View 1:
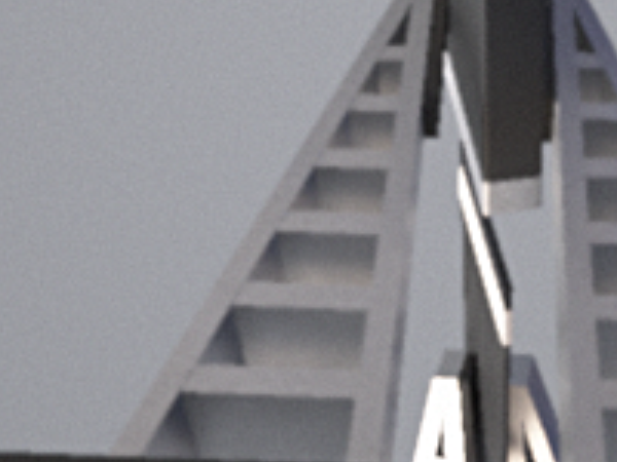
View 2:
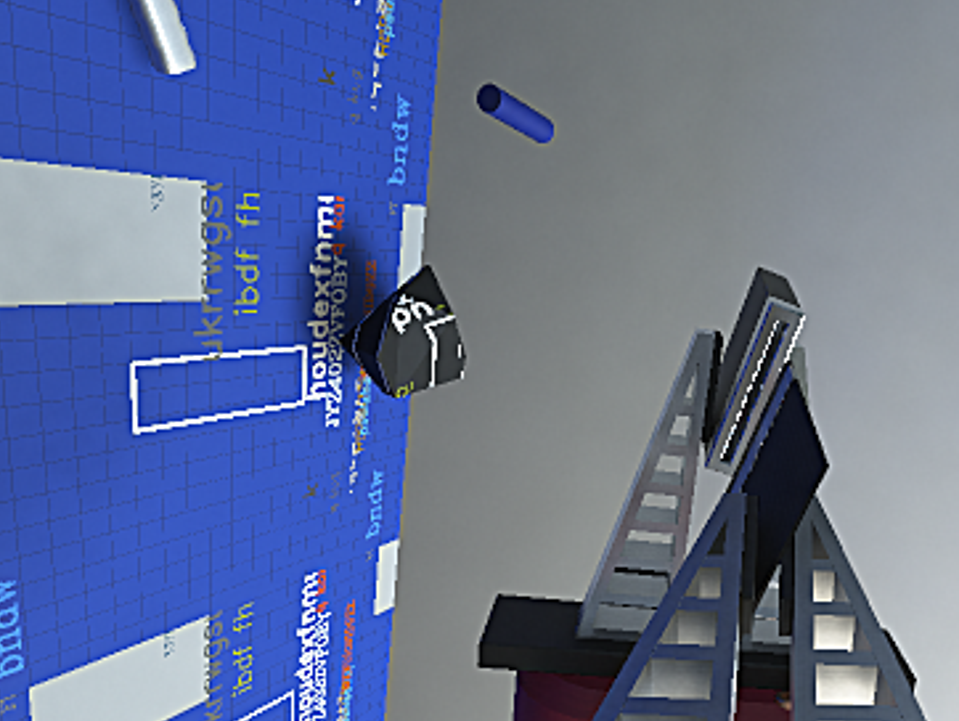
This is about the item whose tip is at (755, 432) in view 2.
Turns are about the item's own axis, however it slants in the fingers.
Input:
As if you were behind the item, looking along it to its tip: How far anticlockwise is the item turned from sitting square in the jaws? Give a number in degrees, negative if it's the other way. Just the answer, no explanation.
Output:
-22
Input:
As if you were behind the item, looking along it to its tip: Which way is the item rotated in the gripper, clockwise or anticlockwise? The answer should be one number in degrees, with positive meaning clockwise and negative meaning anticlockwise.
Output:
22
